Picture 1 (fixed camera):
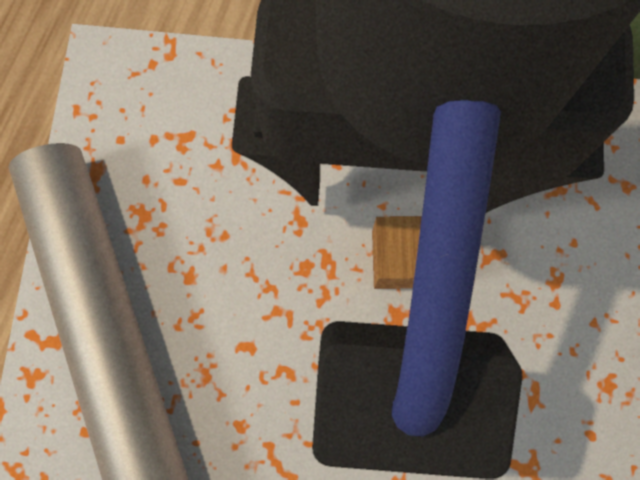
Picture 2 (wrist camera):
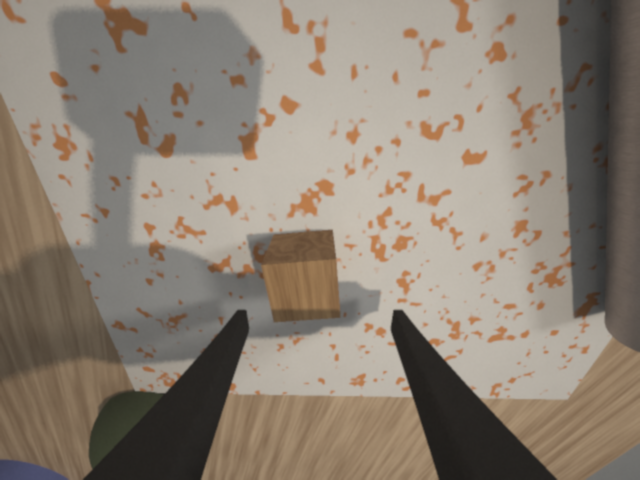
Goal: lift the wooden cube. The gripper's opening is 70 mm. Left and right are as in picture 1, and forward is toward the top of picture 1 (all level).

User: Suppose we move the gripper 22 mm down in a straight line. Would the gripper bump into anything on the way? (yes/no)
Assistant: yes
